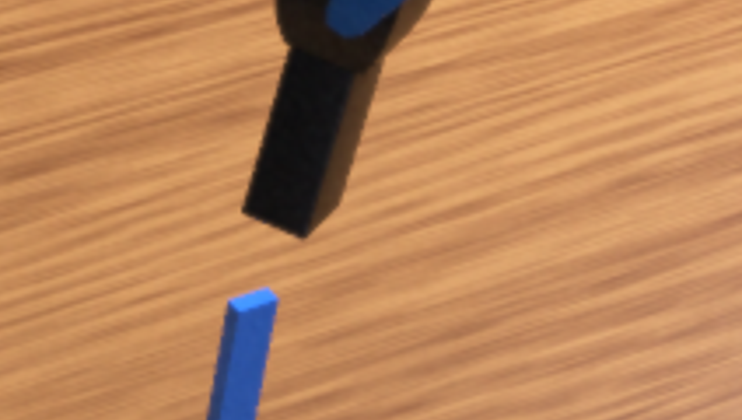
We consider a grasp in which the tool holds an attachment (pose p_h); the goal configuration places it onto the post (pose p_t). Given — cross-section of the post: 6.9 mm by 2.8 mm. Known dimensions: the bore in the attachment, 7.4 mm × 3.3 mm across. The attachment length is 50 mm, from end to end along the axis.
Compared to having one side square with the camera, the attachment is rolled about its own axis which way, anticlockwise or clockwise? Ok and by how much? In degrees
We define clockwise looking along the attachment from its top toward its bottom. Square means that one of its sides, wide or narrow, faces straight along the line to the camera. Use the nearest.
Clockwise, 14°

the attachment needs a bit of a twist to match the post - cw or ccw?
cw

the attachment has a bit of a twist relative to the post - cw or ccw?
ccw

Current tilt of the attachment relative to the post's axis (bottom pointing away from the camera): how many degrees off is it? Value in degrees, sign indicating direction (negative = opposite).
-8

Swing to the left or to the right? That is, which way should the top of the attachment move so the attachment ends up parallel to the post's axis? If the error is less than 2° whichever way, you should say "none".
Left

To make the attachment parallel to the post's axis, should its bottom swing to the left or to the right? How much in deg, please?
Right, 5°

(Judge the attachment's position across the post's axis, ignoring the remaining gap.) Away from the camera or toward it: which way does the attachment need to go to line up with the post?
away
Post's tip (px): (253, 299)
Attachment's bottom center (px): (290, 209)
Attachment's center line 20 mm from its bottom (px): (329, 78)
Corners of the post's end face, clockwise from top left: (227, 300), (267, 287), (278, 298), (239, 311)
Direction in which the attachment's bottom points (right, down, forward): [-0.24, 0.80, 0.55]
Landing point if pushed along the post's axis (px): (267, 331)
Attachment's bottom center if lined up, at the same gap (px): (275, 178)
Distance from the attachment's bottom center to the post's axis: 7.2 mm
